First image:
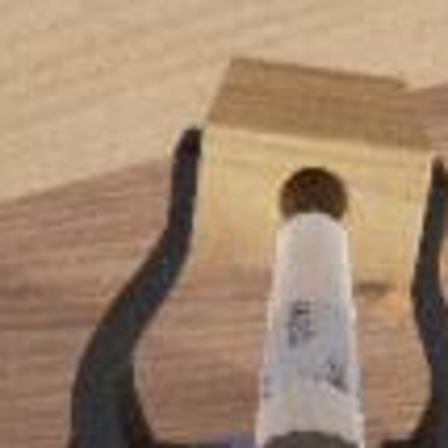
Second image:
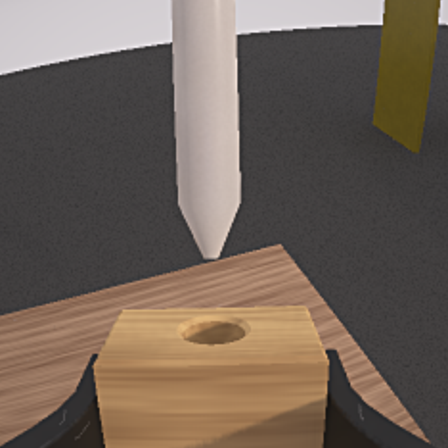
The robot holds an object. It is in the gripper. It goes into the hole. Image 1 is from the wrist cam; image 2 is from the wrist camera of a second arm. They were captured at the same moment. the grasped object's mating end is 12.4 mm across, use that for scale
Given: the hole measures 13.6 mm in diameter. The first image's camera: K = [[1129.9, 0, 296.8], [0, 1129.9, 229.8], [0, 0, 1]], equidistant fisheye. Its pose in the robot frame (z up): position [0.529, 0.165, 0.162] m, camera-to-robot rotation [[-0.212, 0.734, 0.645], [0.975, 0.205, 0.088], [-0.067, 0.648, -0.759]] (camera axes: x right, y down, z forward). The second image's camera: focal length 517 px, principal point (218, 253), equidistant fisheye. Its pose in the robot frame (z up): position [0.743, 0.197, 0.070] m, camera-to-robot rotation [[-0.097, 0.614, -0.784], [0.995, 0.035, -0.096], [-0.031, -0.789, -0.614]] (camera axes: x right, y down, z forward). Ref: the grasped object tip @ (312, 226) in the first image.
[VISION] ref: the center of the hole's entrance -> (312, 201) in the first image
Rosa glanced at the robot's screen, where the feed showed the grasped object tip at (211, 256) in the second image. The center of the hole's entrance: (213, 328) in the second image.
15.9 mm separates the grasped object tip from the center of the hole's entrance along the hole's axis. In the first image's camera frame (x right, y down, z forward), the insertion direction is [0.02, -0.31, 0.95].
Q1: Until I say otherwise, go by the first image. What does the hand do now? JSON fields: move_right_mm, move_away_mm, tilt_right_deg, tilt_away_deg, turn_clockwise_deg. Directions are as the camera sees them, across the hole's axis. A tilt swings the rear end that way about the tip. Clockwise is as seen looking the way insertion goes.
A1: {"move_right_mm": 0.0, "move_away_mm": 0.0, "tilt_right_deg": 0, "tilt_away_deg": 0, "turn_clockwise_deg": 0}
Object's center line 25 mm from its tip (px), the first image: (311, 274)
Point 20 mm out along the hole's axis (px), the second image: (210, 237)
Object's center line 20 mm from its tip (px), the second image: (207, 158)
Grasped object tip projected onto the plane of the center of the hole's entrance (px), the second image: (213, 328)
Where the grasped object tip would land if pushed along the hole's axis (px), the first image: (312, 201)
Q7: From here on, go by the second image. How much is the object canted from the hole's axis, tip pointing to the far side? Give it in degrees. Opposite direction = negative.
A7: 0.0
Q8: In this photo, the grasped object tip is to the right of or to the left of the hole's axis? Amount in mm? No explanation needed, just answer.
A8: 0.0 mm
